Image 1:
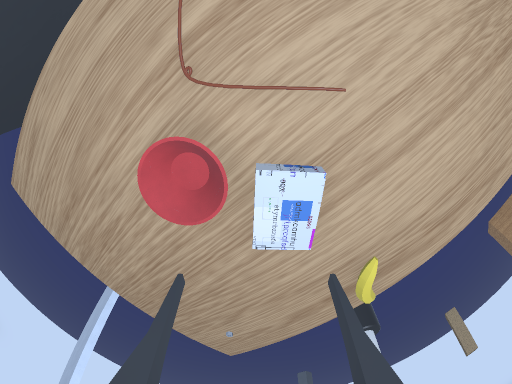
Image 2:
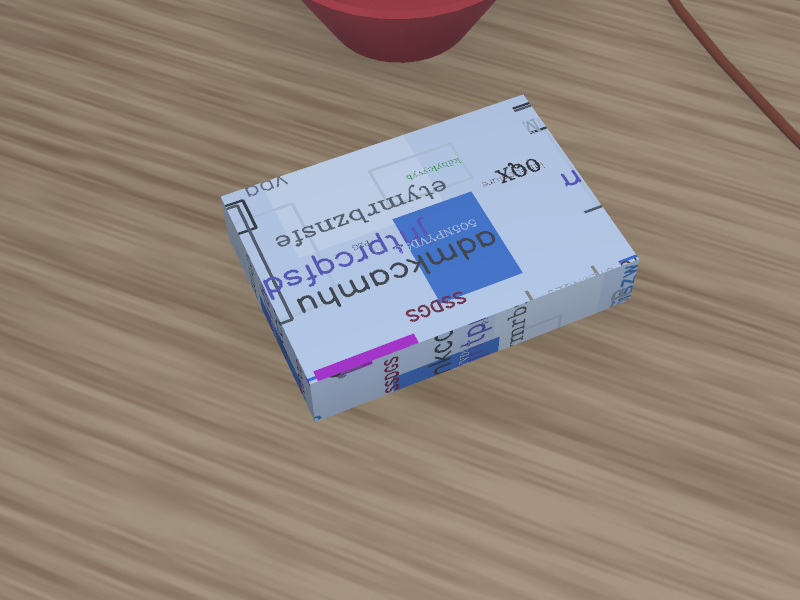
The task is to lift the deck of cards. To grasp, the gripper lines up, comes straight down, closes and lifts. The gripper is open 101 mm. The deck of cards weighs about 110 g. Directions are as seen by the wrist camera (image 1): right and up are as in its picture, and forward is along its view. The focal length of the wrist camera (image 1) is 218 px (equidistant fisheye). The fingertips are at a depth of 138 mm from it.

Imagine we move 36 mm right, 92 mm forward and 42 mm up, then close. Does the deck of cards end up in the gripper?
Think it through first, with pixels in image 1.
Open fingertips: (242, 209) and (334, 208)
Their height above the table: 16 mm
Way in: clear.
The fingers overlap it by 4 mm from their tips.
Width at the pads: 69 mm
Once gripped, the pads press on it head-on.
Weight: about 110 g
Center of mass: (285, 210), 5 mm horizontally from the middle of where it's gripped
The pads can hold that.
Answer: Yes.
